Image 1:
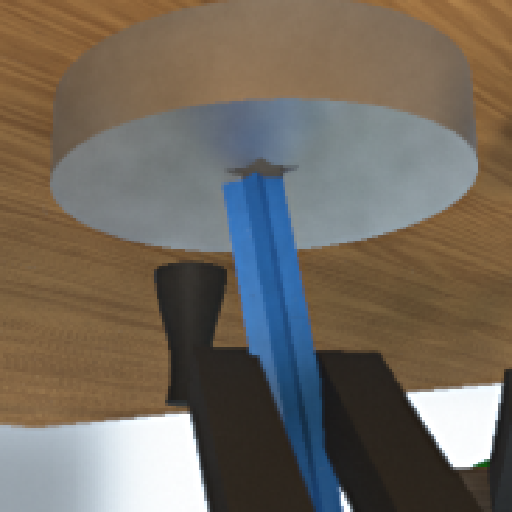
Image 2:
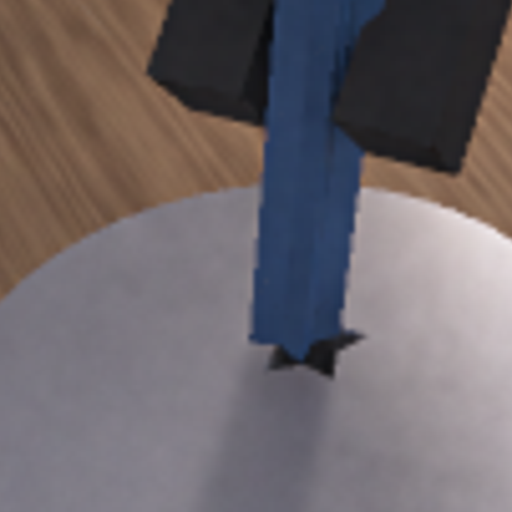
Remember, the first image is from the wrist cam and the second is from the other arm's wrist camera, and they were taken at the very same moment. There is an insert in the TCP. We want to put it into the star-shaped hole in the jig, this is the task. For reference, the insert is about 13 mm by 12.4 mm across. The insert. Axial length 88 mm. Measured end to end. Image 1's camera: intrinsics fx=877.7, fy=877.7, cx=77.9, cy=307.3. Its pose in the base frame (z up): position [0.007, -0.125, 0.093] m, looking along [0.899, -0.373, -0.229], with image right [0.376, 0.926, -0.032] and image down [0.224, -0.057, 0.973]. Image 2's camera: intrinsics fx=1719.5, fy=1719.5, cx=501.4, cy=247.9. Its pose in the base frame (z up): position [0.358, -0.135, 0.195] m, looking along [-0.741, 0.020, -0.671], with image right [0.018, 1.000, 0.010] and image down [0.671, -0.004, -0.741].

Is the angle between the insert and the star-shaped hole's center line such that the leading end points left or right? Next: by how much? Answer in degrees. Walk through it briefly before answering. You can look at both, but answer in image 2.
Leading end at [292, 327]
50 mm back along its center line: [321, 48]
If it were straight, that would be at [263, 38]
The difference has a component of 56.6 px right
At about 8.21 px/mm, that's 56.6 / 8.21 = 6.9 mm
Its tail end leans asin(6.9 / 50) = 8° that way, so its leading end points left
=> Left, 8°

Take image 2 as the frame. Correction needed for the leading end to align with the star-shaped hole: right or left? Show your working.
Leading end at [292, 327], star-shaped hole at [309, 341]
Gap along the axis ≈ 2.5 mm
Pushed straight in, it lands at [293, 340]
Its miss has a component of 15.6 px left
Scale that way ≈ 7.04 px/mm
Offset = 15.6 / 7.04 = 2.2 mm
=> Right

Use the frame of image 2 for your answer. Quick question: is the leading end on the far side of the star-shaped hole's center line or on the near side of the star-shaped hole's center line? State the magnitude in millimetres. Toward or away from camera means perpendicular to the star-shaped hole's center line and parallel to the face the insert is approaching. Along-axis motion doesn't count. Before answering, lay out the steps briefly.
Image 2: leading end at [292, 327], star-shaped hole at [309, 341]
Image 1: leading end at [250, 184], star-shaped hole at [261, 173]
Let g be the gap along the axis, d the offset away from image 2's camera, and s the offset to the right in image 2
s ≈ -2.2 mm
In image 2 it looks 2.2 mm out along the axis: 0.71 g + 0.71 d = 2.2
In image 1 it looks 2.3 mm out along the axis: 0.93 g - 0.35 d - 0.12 s = 2.3
Solving: g = 2.4 mm, d = 0.7 mm
=> Far side, 0.7 mm
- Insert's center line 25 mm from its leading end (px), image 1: [269, 296]
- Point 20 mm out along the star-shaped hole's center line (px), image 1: [262, 262]
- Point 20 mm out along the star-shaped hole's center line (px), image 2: [299, 237]
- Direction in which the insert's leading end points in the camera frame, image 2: [-0.15, 0.71, 0.68]
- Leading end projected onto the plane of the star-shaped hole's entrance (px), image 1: [250, 173]
